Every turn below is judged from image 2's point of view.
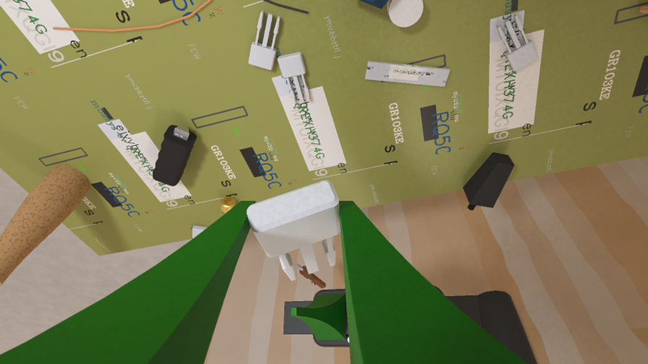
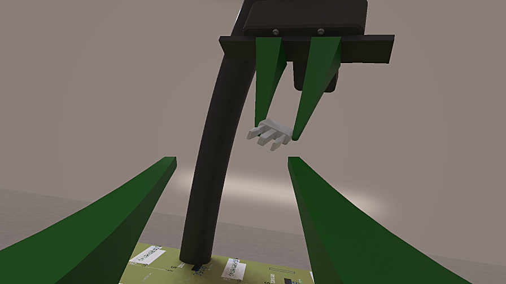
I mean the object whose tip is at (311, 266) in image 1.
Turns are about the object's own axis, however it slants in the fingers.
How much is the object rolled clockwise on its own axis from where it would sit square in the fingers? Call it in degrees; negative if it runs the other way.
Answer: 19.5
